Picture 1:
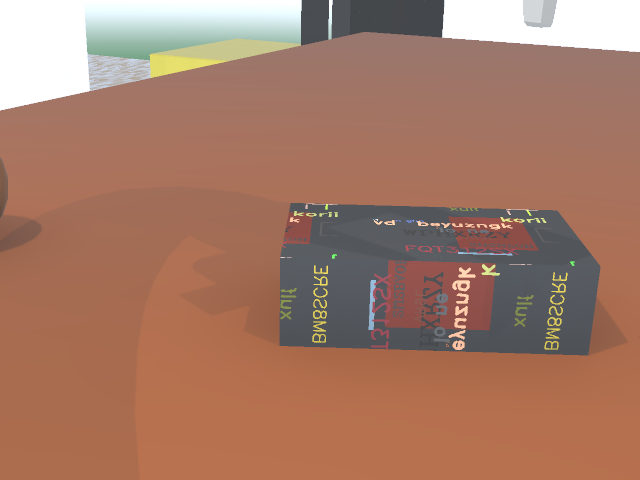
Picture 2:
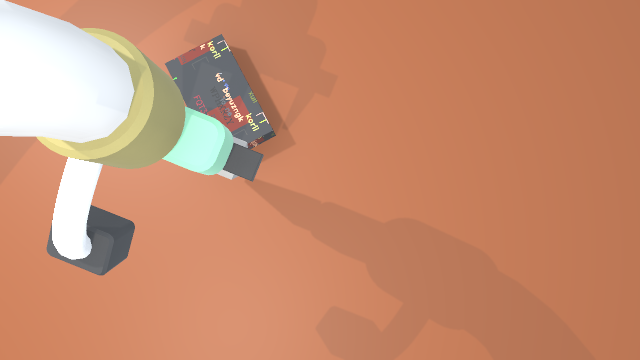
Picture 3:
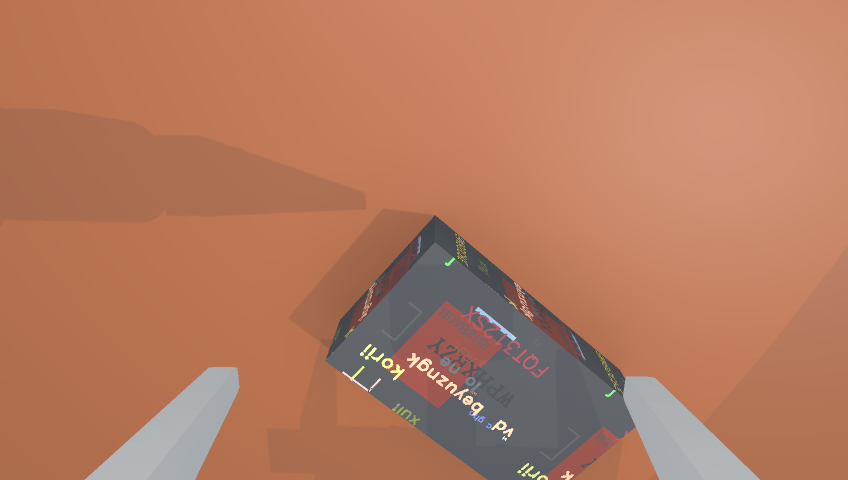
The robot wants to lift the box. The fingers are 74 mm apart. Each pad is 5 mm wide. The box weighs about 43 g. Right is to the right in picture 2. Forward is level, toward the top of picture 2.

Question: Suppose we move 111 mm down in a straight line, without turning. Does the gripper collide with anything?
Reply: Yes.
